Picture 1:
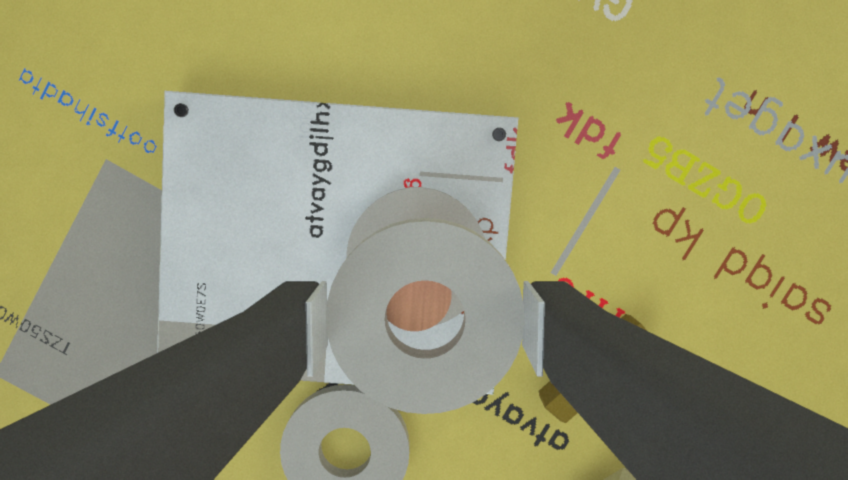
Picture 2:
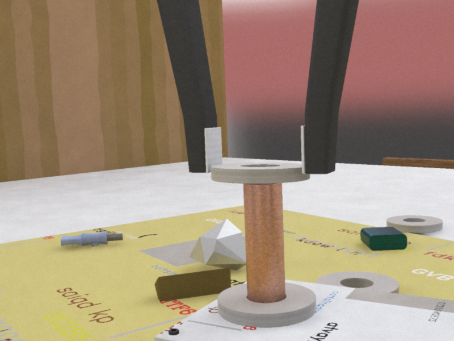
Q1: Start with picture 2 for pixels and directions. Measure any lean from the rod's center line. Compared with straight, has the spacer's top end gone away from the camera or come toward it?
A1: Away

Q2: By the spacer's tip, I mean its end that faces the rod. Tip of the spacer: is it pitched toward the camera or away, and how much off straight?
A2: Toward, 1.8°

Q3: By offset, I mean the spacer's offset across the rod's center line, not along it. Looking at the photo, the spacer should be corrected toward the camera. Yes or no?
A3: Yes

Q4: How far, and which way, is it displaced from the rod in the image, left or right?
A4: 0.9 mm left
